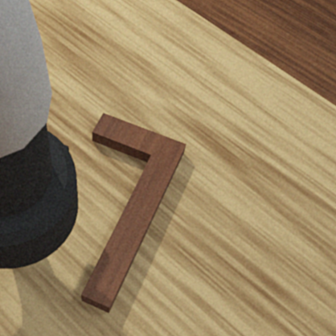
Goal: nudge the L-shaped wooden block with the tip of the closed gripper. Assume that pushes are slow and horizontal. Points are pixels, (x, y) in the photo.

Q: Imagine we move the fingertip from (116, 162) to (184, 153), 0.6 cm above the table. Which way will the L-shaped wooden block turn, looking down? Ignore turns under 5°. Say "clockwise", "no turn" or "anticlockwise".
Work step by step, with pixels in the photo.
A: In the photo, it goes mostly right.
The center of mass is at (134, 195).
The push's line passes above the center of mass.
Pushing right, above the center of mass, turns it clockwise.
Answer: clockwise
